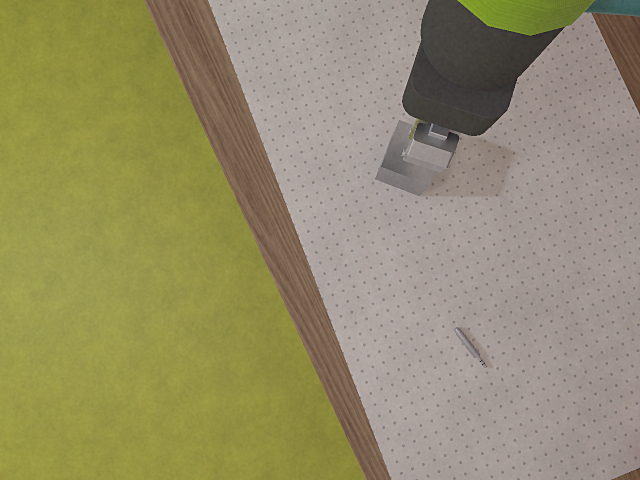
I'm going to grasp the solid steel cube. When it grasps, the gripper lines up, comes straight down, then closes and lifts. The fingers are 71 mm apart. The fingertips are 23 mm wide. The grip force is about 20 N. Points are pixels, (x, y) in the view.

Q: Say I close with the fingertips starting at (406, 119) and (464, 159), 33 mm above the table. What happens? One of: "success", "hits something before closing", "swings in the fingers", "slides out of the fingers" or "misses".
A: hits something before closing
